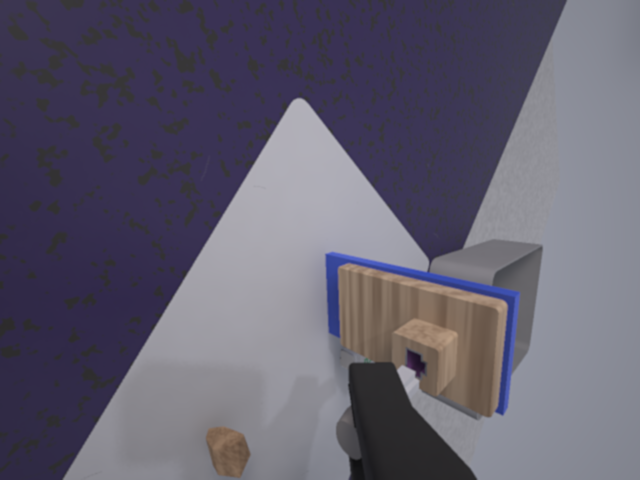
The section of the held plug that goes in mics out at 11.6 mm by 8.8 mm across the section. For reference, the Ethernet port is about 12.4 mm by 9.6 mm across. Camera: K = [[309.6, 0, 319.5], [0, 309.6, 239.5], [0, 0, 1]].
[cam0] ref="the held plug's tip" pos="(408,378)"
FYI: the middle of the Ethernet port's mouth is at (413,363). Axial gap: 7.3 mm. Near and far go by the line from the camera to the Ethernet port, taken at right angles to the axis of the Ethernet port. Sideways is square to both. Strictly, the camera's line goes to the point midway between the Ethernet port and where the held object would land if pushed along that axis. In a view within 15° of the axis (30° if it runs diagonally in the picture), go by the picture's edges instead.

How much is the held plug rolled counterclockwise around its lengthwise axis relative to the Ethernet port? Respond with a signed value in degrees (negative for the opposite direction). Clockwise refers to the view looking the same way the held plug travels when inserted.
-3.7
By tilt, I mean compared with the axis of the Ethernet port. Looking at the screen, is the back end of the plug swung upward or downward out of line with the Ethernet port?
downward
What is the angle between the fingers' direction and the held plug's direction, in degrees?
45.3
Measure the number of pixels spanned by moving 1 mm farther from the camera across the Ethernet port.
1.5
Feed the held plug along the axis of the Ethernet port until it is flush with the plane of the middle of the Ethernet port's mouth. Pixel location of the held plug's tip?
(416,371)
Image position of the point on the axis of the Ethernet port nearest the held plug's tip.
(405,370)
